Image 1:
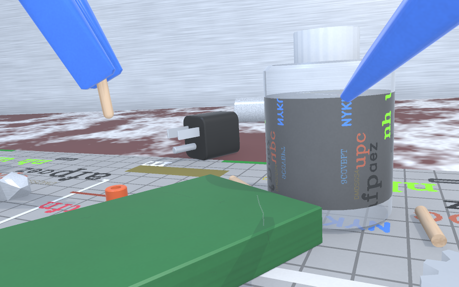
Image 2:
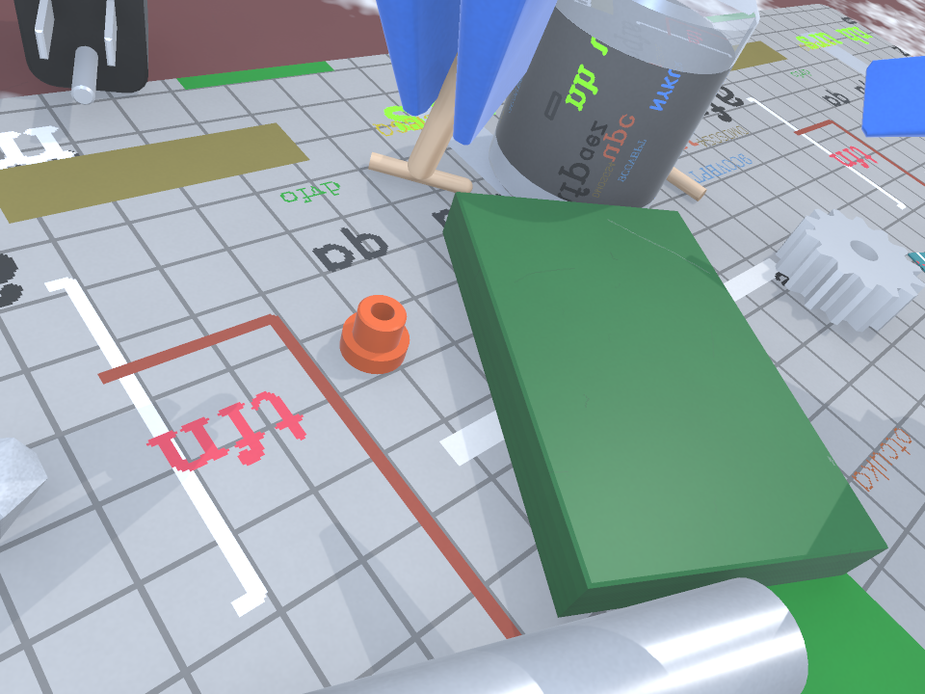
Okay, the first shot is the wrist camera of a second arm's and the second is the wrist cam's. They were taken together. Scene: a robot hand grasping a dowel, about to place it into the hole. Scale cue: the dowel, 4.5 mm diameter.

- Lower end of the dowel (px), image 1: [109, 118]
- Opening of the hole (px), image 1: [115, 187]
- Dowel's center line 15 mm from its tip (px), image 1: [102, 84]
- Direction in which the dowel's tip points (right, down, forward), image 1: [0.10, 0.93, 0.35]
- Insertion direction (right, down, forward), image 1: [0.06, 0.98, 0.18]
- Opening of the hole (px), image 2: [382, 311]
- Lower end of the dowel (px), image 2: [416, 175]
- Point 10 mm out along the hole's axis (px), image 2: [392, 274]
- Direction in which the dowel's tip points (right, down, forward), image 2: [-0.39, 0.52, 0.75]
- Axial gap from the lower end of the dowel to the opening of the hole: 32 mm
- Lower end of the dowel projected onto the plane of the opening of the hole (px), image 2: [381, 307]
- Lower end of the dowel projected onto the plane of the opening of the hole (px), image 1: [117, 187]

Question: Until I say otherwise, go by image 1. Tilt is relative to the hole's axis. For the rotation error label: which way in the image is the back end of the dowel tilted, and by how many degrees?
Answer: Left, 5°

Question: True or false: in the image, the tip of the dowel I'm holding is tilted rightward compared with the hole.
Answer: True

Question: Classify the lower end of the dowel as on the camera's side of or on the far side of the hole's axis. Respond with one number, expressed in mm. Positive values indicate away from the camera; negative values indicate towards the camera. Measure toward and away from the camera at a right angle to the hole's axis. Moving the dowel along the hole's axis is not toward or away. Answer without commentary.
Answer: 0

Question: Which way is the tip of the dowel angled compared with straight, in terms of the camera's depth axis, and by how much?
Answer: Away from the camera, 8°

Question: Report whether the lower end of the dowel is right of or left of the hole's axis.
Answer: Right

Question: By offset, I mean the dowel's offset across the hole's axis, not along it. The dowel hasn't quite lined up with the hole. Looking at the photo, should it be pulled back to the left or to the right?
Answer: It should be pulled back to the left.
